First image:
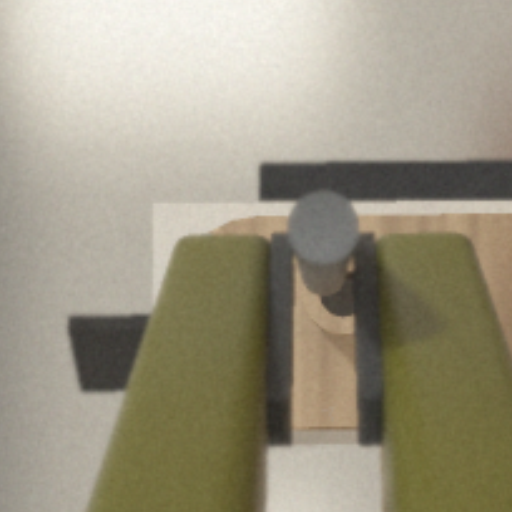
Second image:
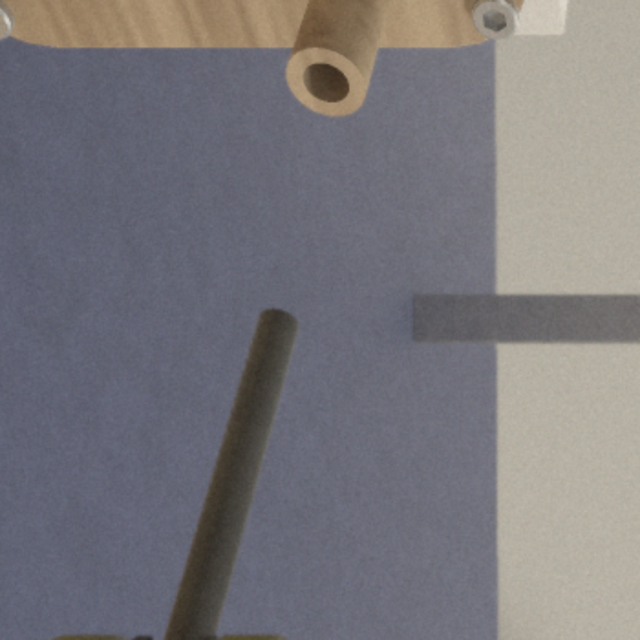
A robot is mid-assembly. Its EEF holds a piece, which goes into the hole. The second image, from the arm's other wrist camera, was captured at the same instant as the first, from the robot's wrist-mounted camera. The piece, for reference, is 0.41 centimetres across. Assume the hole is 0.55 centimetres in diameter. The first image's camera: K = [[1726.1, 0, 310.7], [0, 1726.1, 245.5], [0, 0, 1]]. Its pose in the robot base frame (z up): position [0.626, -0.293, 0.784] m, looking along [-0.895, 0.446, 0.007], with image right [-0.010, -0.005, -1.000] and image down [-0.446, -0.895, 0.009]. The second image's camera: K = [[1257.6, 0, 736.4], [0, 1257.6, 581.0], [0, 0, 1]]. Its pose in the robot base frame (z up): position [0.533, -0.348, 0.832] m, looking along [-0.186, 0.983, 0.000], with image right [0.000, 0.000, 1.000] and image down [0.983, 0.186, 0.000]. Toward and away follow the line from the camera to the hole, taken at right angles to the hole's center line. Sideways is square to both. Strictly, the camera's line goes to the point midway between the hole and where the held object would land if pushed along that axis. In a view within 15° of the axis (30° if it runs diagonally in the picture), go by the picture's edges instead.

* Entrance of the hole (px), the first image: (343, 293)
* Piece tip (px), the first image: (323, 274)
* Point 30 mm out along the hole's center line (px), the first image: (346, 283)
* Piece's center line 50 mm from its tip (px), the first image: (323, 240)
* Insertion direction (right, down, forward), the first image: [0.01, 0.06, 1.00]
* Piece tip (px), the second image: (278, 322)
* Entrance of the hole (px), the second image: (326, 82)
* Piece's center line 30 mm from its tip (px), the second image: (212, 559)
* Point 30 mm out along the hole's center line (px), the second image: (275, 251)
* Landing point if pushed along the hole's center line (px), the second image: (345, 86)
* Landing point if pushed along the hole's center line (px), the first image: (323, 288)
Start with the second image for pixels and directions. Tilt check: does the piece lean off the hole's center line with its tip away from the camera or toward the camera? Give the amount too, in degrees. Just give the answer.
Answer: 0°
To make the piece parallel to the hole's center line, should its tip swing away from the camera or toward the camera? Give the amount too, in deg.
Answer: 0°
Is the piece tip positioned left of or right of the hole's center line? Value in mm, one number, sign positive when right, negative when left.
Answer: 2
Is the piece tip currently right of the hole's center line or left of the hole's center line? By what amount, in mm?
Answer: Right, 2 mm
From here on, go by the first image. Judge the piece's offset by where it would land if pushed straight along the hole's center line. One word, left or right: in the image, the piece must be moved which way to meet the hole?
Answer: right
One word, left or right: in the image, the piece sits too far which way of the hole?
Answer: left
